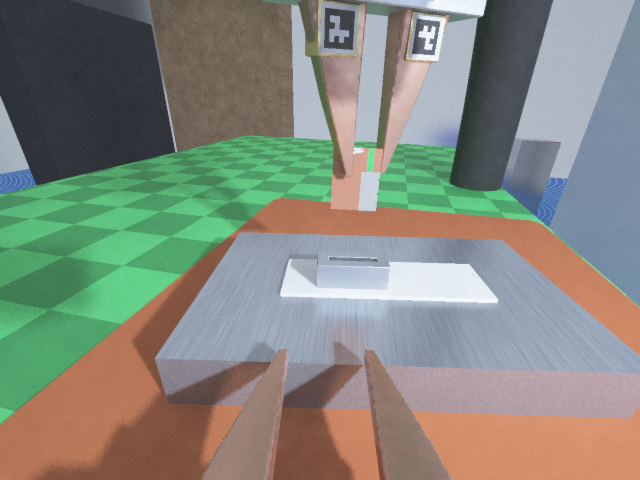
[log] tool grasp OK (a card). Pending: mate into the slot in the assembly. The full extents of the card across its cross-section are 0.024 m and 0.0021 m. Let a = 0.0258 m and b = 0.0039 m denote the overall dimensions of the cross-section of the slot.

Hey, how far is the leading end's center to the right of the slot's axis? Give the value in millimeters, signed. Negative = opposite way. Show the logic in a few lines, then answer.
Leading end at (353, 209), slot at (352, 258)
Gap along the axis ≈ 23.8 mm
Pushed straight in, it lands at (350, 249)
Its miss has a component of 3.1 px to the left
Scale that way ≈ 1.82 px/mm
Offset = 3.1 / 1.82 = 1.7 mm
=> -1.7
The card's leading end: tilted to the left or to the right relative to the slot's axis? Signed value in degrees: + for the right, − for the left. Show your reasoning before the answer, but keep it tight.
Leading end at (353, 209)
30 mm back along its center line: (357, 151)
If it were straight, that would be at (357, 151)
The difference has a component of 0.9 px to the right
At about 2.04 px/mm, that's 0.9 / 2.04 = 0.4 mm
Its tail end leans asin(0.4 / 30) = 1° that way, so its leading end points to the left
=> -1
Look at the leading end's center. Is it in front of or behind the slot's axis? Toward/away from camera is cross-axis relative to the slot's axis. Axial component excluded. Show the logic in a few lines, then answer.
Leading end at (353, 209), slot at (352, 258)
Gap along the axis ≈ 23.8 mm
Pushed straight in, it lands at (350, 249)
Its miss has a component of 9.5 px away from the viewer
Scale that way ≈ 0.85 px/mm
Offset = 9.5 / 0.85 = 11.2 mm
=> Behind
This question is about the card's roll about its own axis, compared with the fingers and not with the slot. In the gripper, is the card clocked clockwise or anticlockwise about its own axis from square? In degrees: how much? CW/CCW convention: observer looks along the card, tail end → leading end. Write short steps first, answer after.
Across its leading end, its midline runs from (330, 208) to (375, 210)
Square in the fingers, that would run from (332, 211) to (372, 207)
So it's rolled about 25° clockwise
=> Clockwise, 25°
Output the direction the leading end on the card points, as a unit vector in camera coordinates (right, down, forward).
[-0.04, 0.90, 0.43]
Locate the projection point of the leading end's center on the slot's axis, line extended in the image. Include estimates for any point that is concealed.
(355, 217)
